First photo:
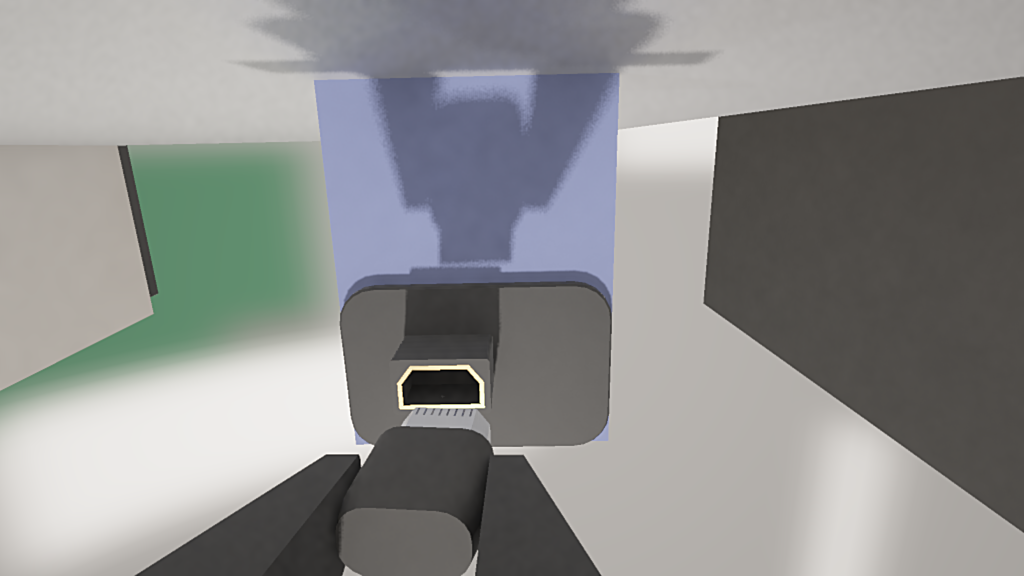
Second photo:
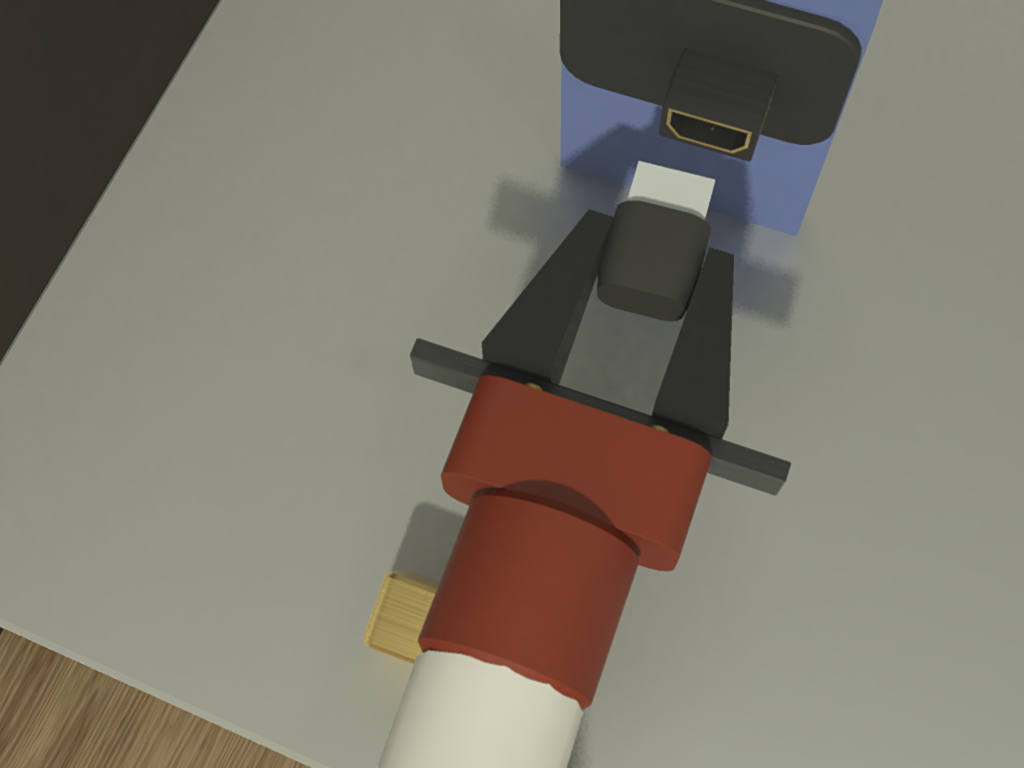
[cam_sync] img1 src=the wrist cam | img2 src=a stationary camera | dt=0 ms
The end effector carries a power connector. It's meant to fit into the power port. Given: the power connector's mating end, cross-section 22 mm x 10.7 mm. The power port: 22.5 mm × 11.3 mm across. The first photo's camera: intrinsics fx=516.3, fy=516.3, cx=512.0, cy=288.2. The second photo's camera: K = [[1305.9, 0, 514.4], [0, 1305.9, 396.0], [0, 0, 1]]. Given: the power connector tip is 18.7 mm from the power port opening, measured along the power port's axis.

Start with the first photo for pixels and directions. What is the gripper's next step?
Swing the power connector's back end 4° right, pivoting on its tip. Shift the power connector 4 mm left. Then push it straight in.
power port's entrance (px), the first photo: (440, 387)
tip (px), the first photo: (446, 426)
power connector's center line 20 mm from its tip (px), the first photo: (428, 475)
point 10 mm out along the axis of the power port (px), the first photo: (435, 404)
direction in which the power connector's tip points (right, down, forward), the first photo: [0.07, -0.27, 0.96]
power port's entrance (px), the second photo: (707, 132)
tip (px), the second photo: (675, 179)
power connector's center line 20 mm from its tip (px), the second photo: (658, 240)
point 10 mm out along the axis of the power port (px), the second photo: (697, 161)
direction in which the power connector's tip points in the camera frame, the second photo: [0.28, -0.90, 0.34]
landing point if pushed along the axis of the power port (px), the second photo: (694, 125)
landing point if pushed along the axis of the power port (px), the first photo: (455, 392)
